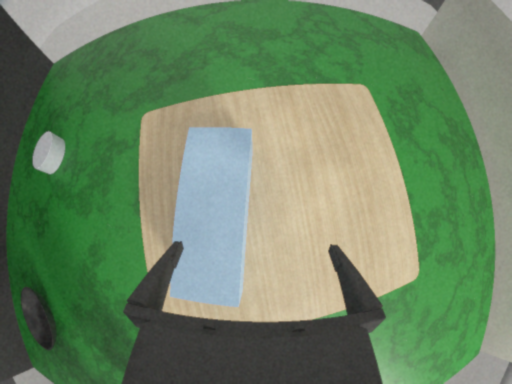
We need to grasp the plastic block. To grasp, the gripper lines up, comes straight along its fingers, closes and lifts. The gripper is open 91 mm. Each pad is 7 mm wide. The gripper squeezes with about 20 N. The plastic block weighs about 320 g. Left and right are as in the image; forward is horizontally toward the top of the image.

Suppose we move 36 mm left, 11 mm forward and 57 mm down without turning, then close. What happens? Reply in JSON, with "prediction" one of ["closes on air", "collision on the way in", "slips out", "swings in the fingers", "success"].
{"prediction": "success"}

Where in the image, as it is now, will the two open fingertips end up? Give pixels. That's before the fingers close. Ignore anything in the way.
[169, 227] and [266, 232]
